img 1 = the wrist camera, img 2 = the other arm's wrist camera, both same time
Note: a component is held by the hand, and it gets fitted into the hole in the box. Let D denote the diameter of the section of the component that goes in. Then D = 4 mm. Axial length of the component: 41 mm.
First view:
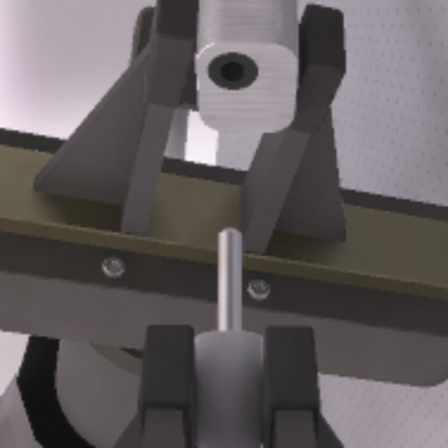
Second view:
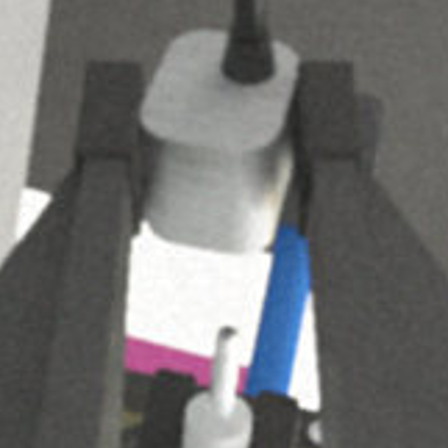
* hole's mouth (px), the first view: (233, 71)
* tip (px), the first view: (230, 231)
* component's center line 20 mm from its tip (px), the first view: (229, 350)
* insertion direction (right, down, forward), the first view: [0.02, -0.90, 0.45]
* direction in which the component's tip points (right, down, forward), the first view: [0.00, -0.98, 0.22]
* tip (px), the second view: (228, 329)
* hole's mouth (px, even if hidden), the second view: (243, 172)
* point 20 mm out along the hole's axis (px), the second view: (240, 263)
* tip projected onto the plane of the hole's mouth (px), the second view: (232, 205)
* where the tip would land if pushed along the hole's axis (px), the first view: (234, 98)
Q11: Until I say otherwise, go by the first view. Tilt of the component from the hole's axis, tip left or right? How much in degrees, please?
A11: 1 degree left
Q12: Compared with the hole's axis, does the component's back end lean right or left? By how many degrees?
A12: 1 degree right
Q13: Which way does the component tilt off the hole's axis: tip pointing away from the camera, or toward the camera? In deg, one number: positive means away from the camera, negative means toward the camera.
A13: -14
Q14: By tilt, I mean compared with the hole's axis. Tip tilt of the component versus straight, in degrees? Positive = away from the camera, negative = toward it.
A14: -14°
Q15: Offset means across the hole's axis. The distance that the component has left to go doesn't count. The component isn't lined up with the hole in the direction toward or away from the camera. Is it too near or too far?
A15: Too far
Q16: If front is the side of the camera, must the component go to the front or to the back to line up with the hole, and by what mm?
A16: To the front, 7 mm.
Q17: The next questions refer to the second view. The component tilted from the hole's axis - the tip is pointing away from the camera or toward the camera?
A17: away
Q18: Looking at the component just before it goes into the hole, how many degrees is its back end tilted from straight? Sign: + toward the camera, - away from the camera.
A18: +13°
